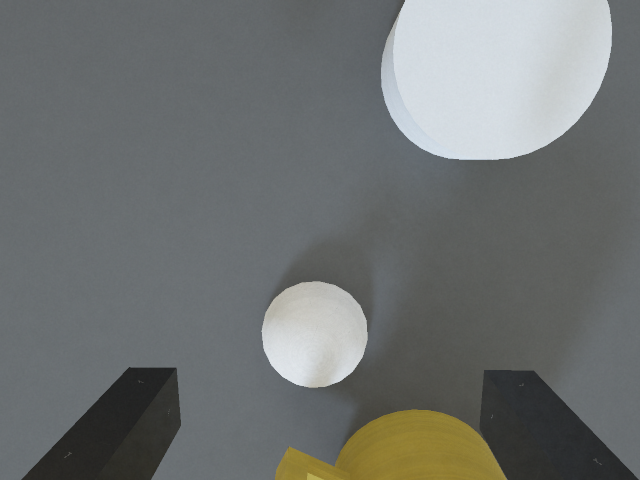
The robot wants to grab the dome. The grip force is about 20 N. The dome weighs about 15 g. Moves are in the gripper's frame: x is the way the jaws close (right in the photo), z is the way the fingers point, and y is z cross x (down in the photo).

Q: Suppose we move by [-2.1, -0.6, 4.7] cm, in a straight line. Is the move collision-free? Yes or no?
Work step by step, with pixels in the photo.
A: Path of the gripper's tip: [329, 396] to [271, 307]
Height above the table: 7.4 cm to 2.6 cm
Nothing is in the way.
Answer: Yes
